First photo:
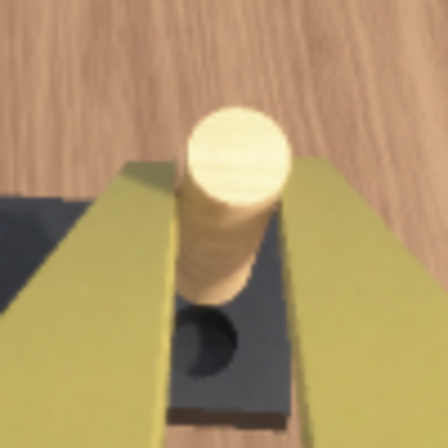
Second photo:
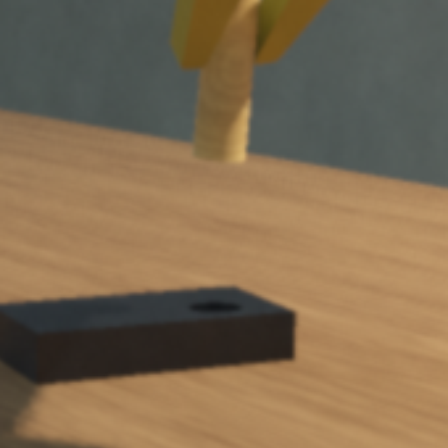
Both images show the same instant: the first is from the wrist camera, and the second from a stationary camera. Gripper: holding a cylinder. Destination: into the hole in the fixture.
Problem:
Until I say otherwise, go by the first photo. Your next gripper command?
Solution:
Tilt the cylinder's top 4° left and 3° away from the camera, pivoting on its leading end. Then push it straight in.
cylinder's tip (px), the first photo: (207, 263)
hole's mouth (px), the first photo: (199, 340)
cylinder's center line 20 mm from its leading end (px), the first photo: (220, 218)
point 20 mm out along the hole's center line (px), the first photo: (203, 301)
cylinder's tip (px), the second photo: (218, 157)
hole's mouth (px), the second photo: (215, 307)
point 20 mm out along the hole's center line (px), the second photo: (216, 225)
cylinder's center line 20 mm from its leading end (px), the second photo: (226, 75)
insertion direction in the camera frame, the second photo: [-0.02, 1.00, 0.07]
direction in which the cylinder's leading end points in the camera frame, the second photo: [-0.10, 0.99, 0.08]
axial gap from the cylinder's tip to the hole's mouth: 3.64 cm
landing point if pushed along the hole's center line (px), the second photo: (215, 307)
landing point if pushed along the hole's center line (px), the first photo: (200, 339)

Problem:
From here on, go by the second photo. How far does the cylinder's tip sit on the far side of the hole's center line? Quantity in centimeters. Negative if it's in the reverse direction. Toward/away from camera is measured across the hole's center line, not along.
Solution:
0.02

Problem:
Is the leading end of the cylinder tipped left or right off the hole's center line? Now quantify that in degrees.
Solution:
left, 4°

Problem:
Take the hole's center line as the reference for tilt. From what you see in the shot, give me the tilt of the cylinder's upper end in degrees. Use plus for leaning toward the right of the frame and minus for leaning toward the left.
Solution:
4°

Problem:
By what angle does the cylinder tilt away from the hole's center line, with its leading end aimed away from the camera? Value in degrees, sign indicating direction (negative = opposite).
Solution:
1
